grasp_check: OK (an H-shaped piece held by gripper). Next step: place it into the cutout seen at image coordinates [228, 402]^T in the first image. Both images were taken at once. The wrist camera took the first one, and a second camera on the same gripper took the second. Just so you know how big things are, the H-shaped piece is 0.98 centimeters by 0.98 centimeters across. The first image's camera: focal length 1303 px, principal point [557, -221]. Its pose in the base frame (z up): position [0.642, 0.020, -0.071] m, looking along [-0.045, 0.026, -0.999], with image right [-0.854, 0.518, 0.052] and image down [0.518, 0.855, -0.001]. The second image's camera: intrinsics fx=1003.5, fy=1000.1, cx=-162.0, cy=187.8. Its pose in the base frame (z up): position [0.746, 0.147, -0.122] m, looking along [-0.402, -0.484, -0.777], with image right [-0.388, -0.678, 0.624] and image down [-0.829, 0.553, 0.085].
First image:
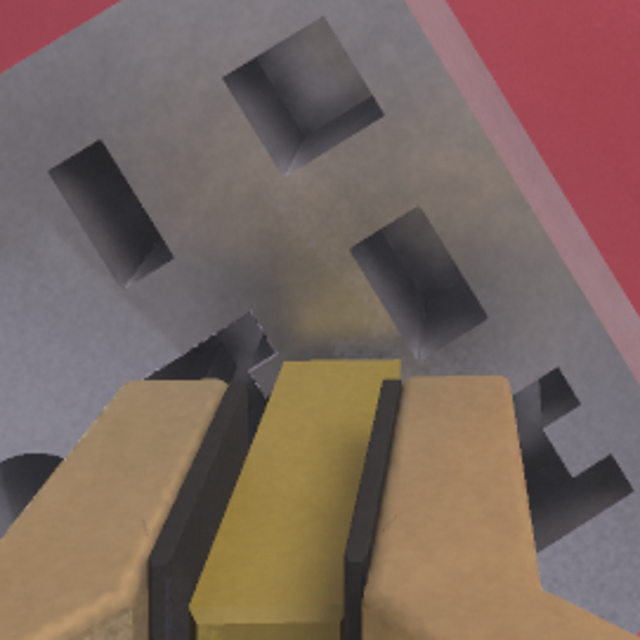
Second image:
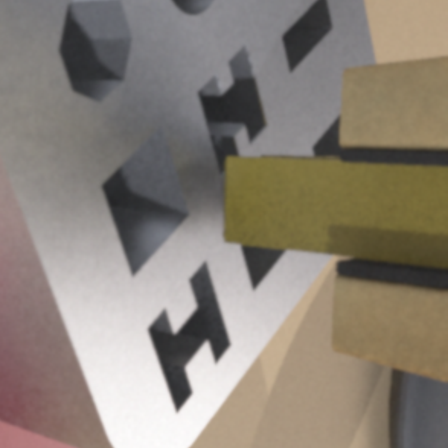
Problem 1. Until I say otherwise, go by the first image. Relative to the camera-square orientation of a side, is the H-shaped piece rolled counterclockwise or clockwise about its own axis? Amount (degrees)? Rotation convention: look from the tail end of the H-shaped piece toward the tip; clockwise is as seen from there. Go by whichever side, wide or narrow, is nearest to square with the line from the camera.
counterclockwise, 15°

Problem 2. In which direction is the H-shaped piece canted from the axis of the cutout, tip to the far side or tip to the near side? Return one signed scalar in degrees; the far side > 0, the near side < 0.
-2

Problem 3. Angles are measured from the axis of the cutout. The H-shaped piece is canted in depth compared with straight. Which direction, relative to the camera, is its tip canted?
Toward the camera

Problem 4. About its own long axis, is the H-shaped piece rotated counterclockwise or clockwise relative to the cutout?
clockwise

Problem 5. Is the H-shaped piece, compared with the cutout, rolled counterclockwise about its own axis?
no
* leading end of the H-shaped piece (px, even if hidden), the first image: [343, 413]
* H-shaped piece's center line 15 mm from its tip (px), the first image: [316, 517]
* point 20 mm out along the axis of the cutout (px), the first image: [171, 537]
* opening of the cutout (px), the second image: [234, 109]
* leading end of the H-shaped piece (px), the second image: [244, 197]
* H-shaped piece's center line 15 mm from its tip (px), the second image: [378, 207]
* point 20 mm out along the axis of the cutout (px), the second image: [417, 114]
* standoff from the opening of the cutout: 2 mm
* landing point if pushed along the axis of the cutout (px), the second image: [228, 195]
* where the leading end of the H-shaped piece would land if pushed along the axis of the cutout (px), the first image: [346, 402]
